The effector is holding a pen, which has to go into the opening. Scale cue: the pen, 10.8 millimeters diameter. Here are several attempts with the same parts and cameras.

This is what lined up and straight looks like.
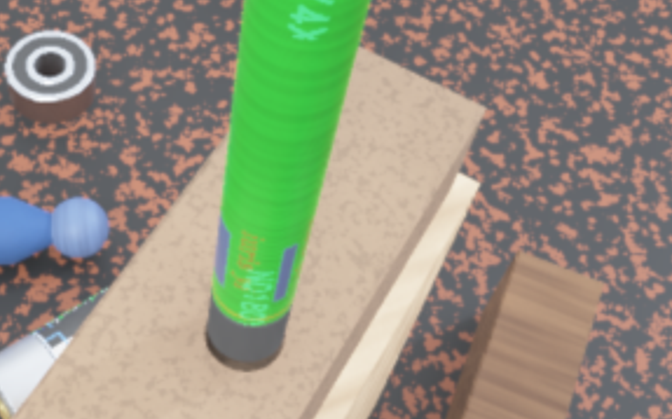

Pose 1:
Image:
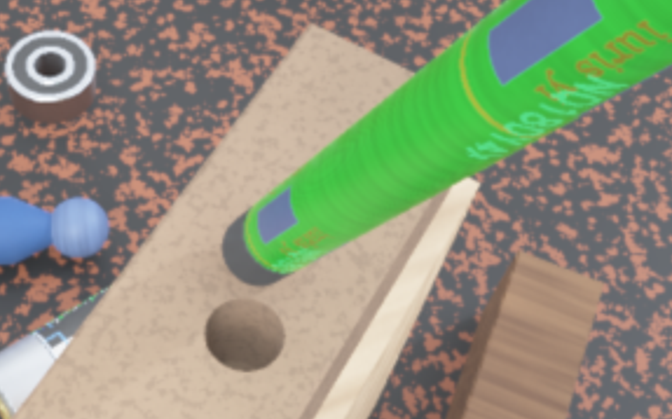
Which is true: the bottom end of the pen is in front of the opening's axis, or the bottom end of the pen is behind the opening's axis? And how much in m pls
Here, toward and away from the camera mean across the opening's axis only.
Behind, 0.0126 m
